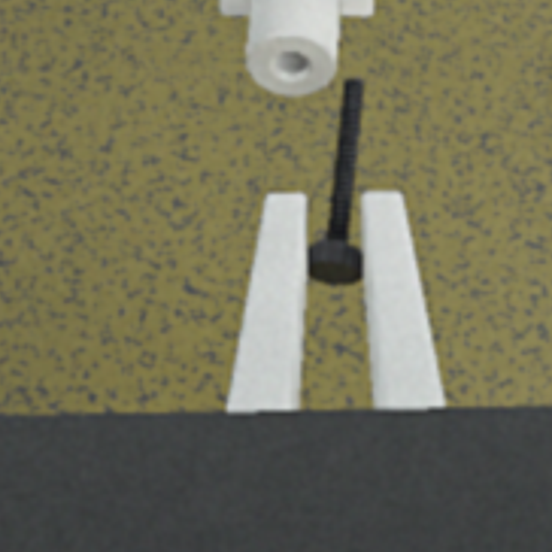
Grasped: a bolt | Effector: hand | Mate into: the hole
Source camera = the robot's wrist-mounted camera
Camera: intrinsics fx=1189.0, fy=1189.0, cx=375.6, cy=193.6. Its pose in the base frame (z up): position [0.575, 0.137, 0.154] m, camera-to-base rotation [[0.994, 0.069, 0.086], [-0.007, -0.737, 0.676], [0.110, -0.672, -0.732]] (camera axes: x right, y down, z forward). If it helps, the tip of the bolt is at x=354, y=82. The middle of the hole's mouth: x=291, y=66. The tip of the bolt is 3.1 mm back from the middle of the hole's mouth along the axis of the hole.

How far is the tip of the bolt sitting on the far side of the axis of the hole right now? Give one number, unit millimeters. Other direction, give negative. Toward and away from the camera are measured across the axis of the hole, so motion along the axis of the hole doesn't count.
-0.7

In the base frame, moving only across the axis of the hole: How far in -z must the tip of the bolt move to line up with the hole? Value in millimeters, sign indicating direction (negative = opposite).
+1.1

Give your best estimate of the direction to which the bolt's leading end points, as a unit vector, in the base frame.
[0.06, 0.97, 0.25]

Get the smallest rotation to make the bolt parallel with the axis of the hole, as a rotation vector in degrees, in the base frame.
[-11, 0, 3]

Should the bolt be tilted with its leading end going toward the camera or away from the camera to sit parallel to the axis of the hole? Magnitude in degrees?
away, 11°

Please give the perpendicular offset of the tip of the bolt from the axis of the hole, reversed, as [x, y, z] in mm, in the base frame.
[-8.3, 0.1, -1.1]

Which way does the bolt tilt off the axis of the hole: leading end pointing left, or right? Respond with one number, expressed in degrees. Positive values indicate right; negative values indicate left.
+4

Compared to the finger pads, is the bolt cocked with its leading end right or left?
right

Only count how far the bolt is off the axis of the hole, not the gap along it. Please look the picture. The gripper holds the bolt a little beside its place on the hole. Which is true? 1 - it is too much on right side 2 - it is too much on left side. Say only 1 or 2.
1

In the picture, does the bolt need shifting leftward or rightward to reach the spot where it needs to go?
It needs shifting leftward.

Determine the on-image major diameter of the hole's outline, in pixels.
33 px

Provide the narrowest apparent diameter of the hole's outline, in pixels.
23 px

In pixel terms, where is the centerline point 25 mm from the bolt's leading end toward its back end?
x=335, y=253

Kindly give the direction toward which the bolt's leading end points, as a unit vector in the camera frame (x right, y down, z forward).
[0.08, -0.88, 0.47]

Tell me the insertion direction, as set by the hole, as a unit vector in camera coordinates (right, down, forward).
[0.00, -0.78, 0.63]

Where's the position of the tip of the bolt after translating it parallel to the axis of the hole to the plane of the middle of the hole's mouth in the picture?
x=354, y=65

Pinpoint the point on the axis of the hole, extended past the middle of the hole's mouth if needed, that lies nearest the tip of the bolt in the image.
x=290, y=83
